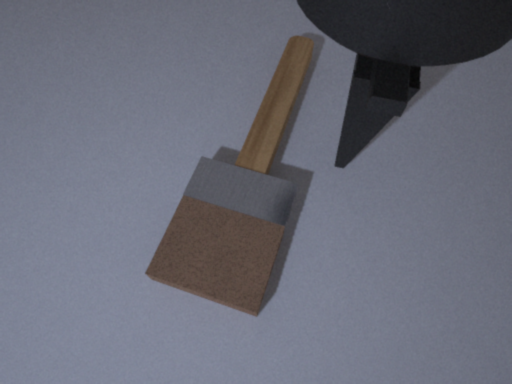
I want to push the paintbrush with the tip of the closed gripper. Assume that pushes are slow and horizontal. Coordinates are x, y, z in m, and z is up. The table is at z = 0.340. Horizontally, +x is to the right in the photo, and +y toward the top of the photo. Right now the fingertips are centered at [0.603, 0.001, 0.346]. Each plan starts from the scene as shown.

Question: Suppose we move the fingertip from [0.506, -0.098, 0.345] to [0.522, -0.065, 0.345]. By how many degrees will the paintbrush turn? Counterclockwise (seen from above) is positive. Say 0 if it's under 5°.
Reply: 0

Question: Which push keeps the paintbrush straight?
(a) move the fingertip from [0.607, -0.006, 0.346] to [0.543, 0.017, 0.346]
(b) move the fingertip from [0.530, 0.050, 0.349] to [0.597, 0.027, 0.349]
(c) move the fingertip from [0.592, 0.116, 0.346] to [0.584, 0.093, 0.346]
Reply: (c)
